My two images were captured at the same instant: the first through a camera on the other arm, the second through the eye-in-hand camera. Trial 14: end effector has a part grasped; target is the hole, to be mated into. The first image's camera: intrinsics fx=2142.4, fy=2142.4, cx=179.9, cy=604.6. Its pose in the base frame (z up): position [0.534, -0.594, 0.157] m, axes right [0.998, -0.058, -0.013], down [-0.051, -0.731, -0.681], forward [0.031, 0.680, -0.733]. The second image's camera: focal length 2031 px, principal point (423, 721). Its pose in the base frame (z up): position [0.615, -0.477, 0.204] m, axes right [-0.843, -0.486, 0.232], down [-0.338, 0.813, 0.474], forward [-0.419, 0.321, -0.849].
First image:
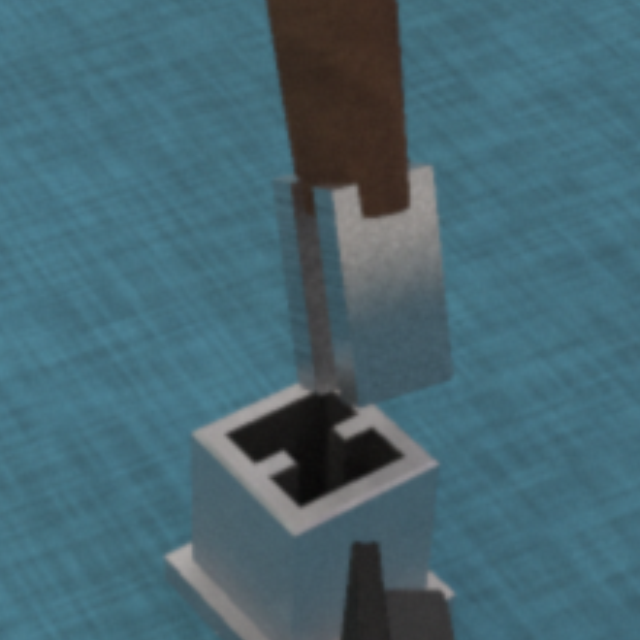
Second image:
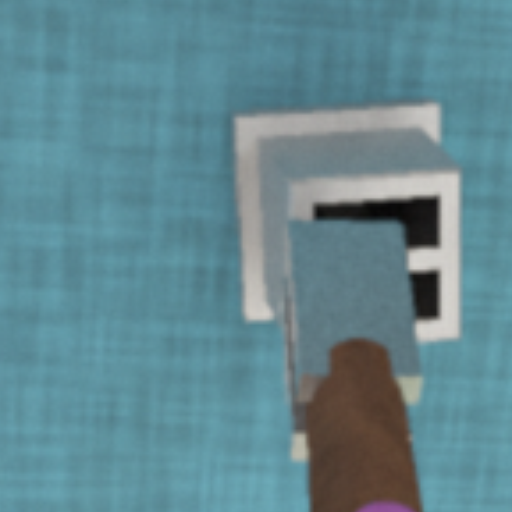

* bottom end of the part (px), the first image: (375, 384)
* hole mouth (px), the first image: (314, 445)
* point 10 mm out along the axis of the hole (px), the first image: (318, 362)
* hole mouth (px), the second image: (378, 263)
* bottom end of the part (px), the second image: (339, 263)
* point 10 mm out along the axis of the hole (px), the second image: (401, 294)
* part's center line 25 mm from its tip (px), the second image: (360, 467)
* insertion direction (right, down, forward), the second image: [-0.23, -0.47, 0.85]
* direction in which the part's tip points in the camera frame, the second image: [-0.09, -0.81, 0.58]
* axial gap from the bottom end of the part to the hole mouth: 7 mm
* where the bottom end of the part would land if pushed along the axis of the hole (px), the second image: (325, 243)
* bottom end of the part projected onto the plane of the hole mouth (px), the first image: (371, 438)

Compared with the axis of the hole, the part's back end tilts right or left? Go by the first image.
left

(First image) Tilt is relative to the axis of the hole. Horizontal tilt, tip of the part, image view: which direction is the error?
Right

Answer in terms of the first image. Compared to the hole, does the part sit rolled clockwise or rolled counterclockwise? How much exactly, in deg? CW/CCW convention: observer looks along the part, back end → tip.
clockwise, 4°

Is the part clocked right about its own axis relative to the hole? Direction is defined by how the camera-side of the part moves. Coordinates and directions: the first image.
no

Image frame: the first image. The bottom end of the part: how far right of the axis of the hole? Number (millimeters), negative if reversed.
5

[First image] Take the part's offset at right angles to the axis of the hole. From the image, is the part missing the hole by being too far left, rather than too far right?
No

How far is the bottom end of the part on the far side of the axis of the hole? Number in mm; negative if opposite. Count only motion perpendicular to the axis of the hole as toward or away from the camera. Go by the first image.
1

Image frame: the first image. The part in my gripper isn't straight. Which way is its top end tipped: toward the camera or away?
Away from the camera.

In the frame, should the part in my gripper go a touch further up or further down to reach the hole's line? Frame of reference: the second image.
down

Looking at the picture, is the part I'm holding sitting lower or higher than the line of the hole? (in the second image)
higher
